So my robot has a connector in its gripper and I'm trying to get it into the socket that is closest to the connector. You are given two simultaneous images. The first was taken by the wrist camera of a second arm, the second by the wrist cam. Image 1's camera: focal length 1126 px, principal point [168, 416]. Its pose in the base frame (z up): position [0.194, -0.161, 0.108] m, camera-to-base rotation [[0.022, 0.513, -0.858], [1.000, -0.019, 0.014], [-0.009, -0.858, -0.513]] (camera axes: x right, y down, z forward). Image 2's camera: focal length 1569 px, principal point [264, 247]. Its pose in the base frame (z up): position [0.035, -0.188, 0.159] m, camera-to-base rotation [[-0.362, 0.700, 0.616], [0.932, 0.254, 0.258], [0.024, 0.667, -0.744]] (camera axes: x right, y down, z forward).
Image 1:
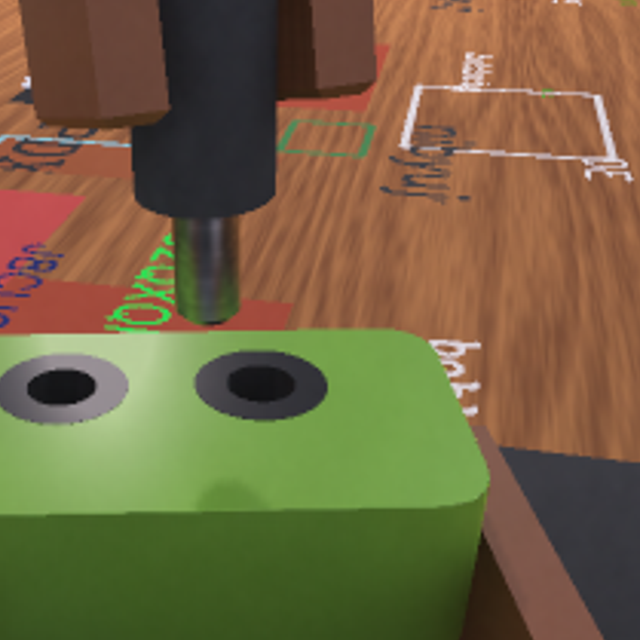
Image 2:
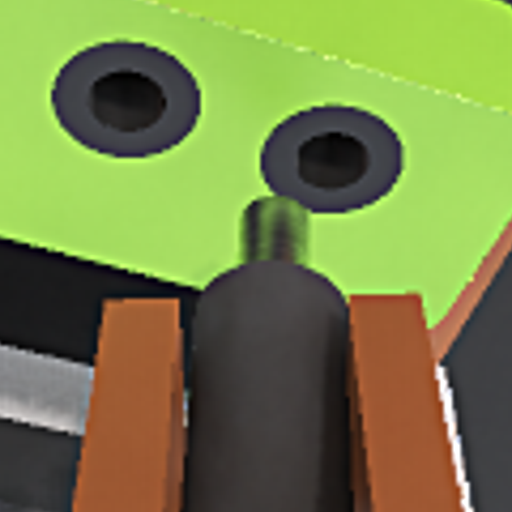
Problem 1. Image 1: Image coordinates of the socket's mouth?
[260, 383]

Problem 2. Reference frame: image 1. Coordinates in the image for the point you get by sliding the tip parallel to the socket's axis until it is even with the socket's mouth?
[207, 390]

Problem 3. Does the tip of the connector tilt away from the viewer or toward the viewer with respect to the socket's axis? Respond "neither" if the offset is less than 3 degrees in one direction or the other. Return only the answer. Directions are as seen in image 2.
neither

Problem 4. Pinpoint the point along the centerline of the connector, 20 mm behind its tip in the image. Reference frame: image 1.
[201, 76]

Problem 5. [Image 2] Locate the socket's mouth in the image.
[331, 161]

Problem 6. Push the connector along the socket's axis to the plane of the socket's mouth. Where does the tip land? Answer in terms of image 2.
[273, 153]

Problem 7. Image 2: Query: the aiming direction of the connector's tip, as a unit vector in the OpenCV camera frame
[0.02, -0.68, 0.73]

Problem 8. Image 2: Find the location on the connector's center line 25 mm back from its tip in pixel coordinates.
[268, 467]

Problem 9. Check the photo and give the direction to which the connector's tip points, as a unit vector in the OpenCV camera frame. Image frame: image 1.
[0.05, 0.84, 0.54]

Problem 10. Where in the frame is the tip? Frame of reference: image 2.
[275, 215]

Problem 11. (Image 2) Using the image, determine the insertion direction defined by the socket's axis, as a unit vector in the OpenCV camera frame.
[-0.01, -0.70, 0.72]

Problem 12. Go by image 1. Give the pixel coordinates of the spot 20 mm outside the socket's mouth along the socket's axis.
[270, 167]

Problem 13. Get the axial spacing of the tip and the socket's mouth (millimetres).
7 mm

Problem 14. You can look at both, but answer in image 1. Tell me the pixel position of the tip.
[208, 315]

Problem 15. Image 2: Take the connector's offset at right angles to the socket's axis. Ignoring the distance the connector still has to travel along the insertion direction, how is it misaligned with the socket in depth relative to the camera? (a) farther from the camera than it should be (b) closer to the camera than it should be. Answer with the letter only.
b

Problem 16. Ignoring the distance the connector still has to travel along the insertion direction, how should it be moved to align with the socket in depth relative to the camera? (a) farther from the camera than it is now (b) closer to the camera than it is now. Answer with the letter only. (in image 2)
a
